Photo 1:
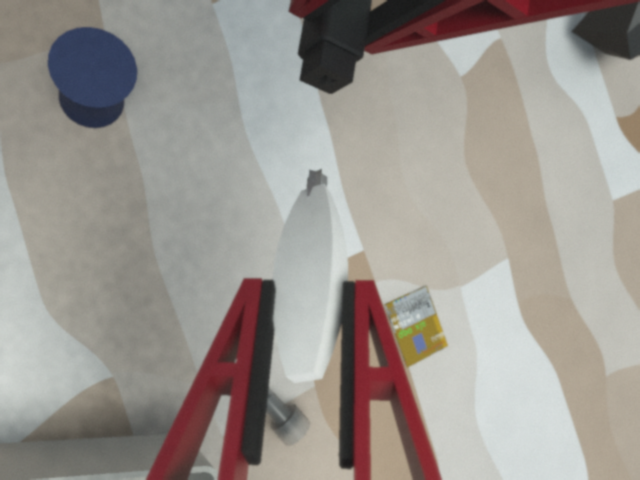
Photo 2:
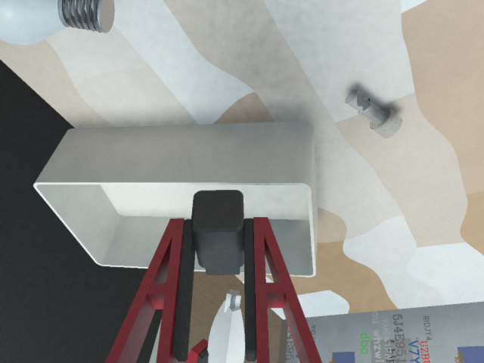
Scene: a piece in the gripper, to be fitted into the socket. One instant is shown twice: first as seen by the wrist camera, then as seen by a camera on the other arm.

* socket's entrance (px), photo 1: [325, 80]
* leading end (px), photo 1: [316, 174]
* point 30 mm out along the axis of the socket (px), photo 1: [305, 202]
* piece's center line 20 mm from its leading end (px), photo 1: [312, 245]
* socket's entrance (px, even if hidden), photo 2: [223, 259]
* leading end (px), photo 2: [234, 292]
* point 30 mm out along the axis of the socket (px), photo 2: [228, 304]
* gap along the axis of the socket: 22.5 mm
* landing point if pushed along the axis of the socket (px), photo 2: [231, 257]
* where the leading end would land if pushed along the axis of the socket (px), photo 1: [331, 85]

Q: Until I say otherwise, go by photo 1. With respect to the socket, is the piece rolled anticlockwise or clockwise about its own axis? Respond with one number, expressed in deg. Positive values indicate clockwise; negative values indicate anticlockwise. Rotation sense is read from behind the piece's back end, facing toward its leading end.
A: 28

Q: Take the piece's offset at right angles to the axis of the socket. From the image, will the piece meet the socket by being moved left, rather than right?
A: Yes

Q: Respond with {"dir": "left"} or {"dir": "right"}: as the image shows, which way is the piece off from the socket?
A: {"dir": "right"}

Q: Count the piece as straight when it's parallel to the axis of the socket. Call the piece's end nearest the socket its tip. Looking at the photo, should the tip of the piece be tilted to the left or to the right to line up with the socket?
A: To the right.

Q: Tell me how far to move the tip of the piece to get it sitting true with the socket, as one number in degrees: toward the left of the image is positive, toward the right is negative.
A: -4°

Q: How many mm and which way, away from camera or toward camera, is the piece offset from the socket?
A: 1.6 mm away from the camera.

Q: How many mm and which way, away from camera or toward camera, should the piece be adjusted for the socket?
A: 1.6 mm toward the camera.

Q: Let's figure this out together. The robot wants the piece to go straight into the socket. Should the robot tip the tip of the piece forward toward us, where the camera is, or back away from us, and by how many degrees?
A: Forward toward us, 26 degrees.

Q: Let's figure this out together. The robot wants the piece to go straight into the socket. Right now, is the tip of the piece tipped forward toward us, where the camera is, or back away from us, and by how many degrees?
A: Back away from us, 26 degrees.

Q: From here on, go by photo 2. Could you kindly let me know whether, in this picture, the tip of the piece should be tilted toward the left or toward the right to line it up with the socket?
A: The tip should be tilted toward the left.
